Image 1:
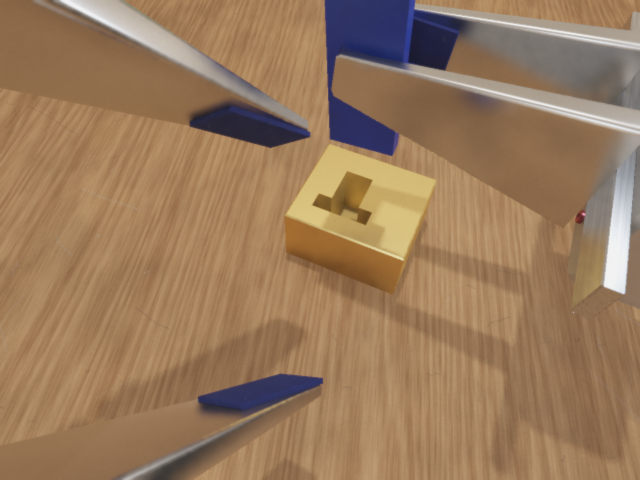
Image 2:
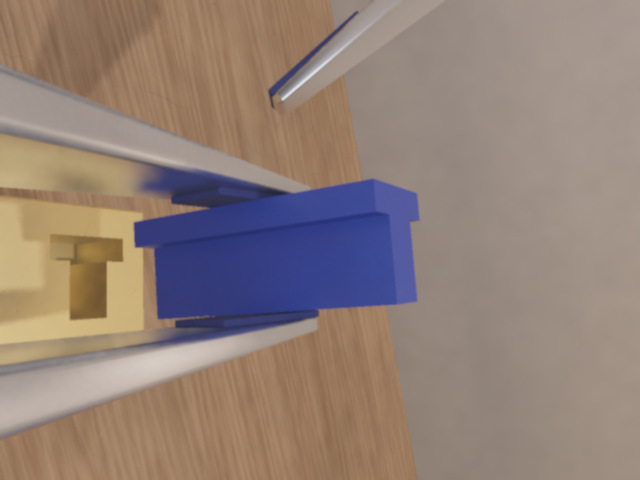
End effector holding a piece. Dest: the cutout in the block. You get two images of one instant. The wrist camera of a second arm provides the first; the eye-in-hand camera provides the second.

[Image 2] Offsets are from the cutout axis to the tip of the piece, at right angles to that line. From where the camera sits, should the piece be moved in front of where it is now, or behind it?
behind

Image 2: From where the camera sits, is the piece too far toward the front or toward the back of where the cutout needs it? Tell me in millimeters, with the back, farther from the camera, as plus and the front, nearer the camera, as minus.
-5.9 mm

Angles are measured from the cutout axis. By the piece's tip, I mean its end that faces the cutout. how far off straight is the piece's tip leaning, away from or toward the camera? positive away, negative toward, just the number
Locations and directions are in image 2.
-3.7°

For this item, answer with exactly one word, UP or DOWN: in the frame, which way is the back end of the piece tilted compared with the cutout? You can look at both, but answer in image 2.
UP

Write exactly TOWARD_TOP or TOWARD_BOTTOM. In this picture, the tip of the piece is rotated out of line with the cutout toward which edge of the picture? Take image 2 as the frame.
TOWARD_BOTTOM
